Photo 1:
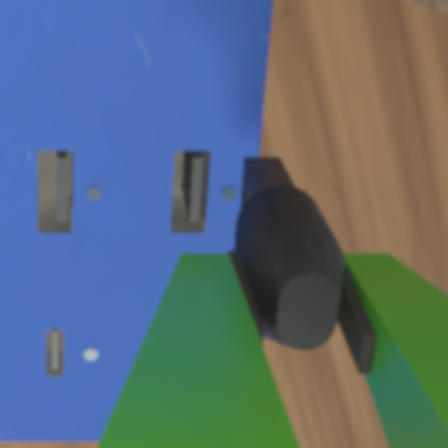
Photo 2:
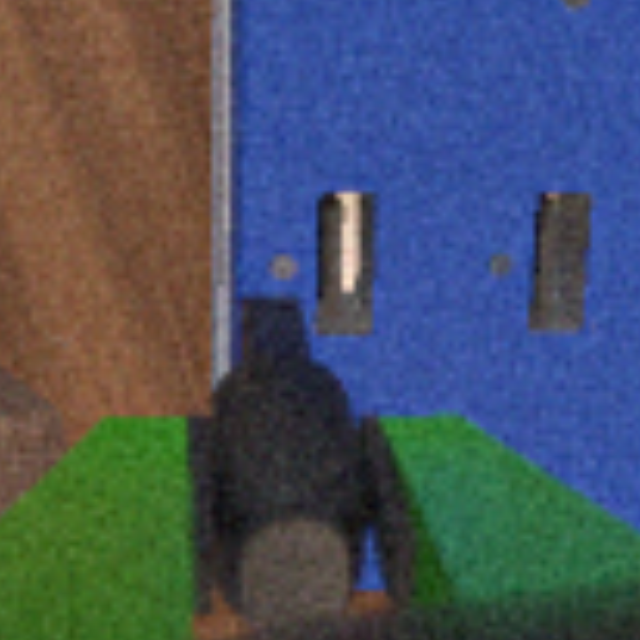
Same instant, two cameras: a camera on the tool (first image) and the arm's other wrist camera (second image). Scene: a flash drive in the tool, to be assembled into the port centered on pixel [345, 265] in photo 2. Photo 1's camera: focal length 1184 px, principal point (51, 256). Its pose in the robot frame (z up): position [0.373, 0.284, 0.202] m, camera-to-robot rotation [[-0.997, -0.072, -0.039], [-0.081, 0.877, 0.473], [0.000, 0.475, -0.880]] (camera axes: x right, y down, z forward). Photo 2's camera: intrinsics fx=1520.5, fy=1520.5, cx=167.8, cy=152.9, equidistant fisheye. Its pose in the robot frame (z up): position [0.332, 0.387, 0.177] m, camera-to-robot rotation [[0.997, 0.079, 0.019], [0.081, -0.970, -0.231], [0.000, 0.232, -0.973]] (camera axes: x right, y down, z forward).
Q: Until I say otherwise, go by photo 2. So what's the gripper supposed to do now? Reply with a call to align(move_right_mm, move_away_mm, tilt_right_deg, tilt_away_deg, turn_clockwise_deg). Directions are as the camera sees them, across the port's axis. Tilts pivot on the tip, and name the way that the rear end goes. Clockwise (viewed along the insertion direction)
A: align(7.9, -2.3, 1, -3, 0)
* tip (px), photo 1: (258, 201)
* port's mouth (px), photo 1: (190, 192)
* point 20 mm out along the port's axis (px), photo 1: (207, 264)
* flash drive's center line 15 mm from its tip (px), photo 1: (280, 251)
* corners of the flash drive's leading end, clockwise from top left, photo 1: (243, 155), (280, 155), (272, 245), (237, 245)
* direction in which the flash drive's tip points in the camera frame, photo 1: [-0.01, -0.42, 0.91]
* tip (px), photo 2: (268, 367)
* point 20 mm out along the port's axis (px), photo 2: (377, 352)
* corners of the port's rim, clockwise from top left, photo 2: (318, 193), (377, 193), (371, 335), (314, 336)
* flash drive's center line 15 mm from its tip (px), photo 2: (280, 462)
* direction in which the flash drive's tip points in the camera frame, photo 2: [0.01, -0.29, 0.96]
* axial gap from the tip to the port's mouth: 12 mm
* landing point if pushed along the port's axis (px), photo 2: (259, 316)
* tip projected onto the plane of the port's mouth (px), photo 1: (244, 163)

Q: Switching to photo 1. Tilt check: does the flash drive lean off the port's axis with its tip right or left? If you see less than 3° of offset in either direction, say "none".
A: none

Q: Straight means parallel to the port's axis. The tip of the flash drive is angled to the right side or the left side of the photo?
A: It is angled to the left side.
